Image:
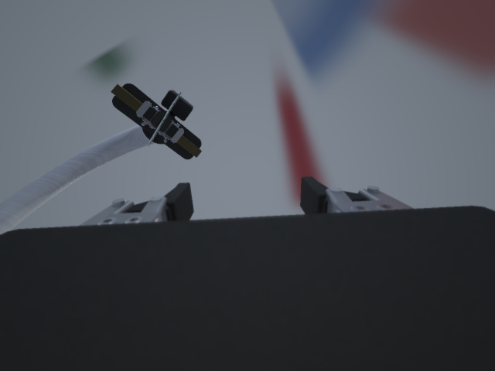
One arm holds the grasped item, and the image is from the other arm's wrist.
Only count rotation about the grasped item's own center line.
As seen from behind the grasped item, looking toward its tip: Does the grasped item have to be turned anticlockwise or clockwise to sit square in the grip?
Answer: Anticlockwise
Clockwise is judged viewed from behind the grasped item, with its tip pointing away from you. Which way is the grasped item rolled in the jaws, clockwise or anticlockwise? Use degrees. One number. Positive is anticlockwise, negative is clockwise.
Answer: -7
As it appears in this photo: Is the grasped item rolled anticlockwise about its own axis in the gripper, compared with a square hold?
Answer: Yes
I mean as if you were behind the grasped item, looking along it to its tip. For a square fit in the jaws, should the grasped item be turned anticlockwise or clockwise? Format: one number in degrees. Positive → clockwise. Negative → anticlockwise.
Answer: -7
